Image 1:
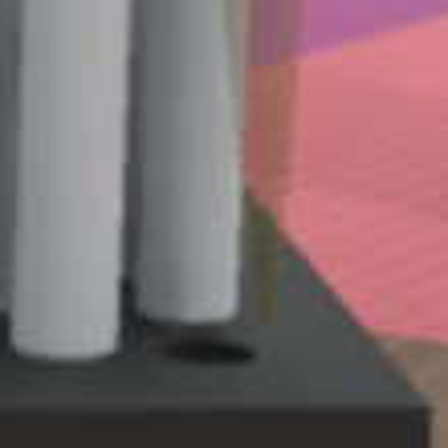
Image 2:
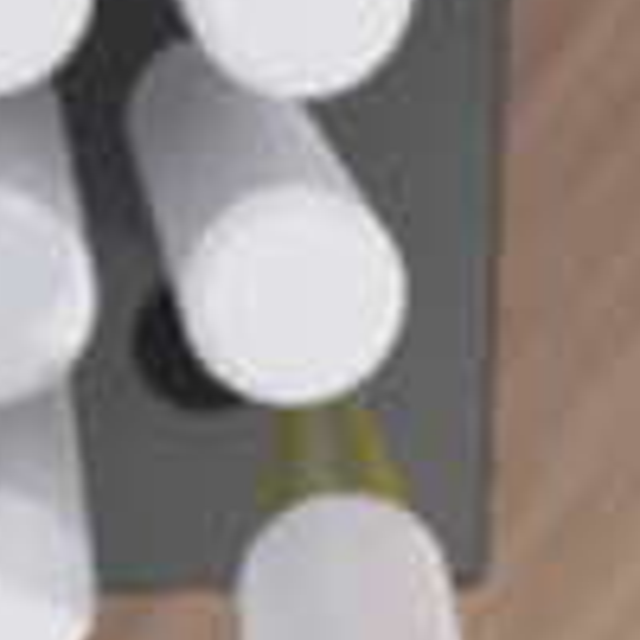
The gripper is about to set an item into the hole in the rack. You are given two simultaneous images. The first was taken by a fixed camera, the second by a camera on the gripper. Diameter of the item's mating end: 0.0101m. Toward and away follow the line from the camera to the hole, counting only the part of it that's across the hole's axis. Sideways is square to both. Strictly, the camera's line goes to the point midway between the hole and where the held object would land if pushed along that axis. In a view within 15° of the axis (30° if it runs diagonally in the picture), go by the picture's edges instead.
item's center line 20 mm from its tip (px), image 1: (264, 148)
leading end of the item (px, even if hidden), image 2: (309, 314)
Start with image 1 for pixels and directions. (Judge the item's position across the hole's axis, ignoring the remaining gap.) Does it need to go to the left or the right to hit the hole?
left
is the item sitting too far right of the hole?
yes
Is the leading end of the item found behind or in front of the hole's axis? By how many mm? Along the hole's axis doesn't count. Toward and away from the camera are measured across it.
behind, 3.9 mm
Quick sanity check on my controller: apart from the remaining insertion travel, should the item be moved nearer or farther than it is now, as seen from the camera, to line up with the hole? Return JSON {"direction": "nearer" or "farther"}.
{"direction": "nearer"}
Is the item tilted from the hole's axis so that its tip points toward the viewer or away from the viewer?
away
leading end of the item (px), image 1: (266, 319)
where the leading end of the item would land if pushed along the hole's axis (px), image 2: (304, 304)
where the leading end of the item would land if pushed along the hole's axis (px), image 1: (264, 346)
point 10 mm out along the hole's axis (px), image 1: (211, 264)
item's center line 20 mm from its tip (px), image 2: (322, 421)
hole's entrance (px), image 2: (207, 341)
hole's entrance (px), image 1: (208, 352)
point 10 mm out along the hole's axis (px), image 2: (219, 378)
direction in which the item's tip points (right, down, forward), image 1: [0.02, 0.97, 0.26]
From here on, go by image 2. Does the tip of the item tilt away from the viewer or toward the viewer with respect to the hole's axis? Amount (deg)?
toward, 4°
